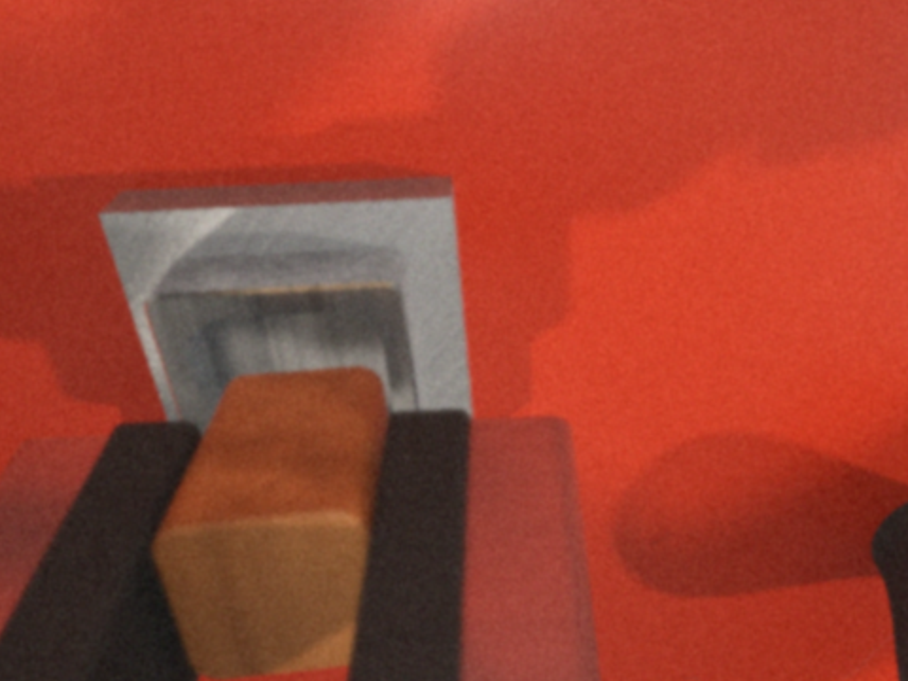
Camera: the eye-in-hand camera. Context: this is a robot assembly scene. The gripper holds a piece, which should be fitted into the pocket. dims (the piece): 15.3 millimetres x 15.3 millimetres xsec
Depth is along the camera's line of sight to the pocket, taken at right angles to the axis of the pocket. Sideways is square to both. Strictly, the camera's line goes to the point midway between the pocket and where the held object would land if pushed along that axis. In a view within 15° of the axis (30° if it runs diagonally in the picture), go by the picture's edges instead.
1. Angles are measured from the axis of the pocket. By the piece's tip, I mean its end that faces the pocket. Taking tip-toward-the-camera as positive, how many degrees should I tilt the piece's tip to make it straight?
5.4 degrees
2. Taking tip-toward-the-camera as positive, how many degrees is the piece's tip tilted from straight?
-5.4 degrees
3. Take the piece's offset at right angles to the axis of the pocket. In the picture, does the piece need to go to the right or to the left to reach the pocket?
It needs to go to the left.
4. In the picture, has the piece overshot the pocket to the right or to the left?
It has overshot to the right.
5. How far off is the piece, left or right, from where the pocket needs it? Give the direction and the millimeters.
2.8 mm right
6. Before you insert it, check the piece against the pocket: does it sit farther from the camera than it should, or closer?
Closer
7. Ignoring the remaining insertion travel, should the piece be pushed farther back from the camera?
Yes.
